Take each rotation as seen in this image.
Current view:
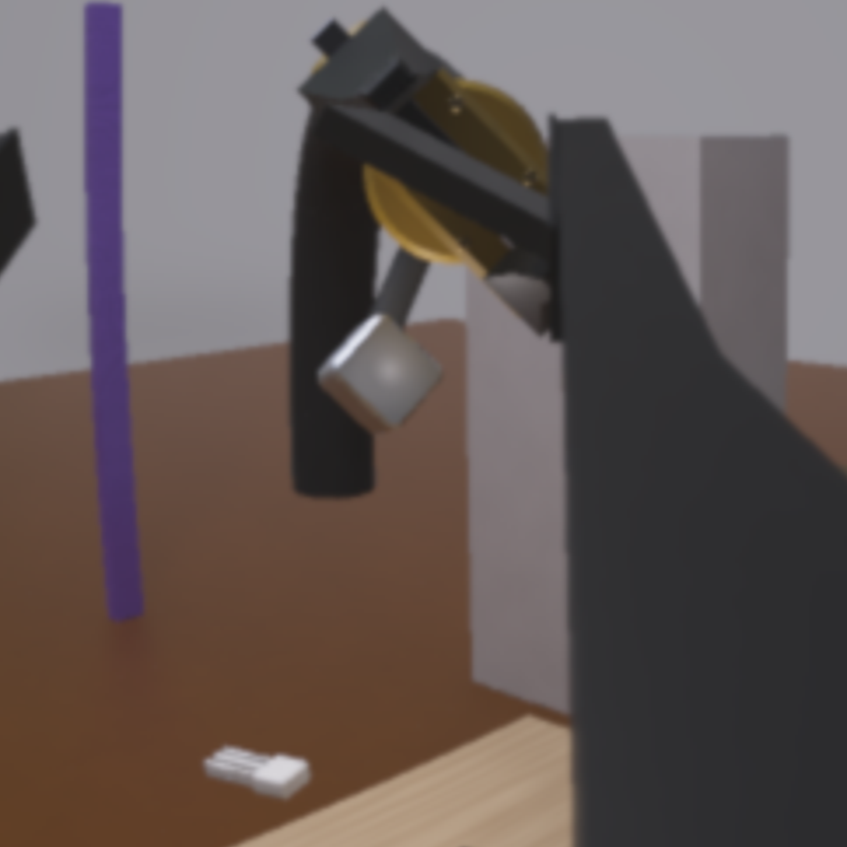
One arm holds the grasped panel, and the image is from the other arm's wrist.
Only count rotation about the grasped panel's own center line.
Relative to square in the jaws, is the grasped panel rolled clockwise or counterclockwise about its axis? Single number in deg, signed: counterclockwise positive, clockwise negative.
+18

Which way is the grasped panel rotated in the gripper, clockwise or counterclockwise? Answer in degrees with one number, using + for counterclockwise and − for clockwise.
+18
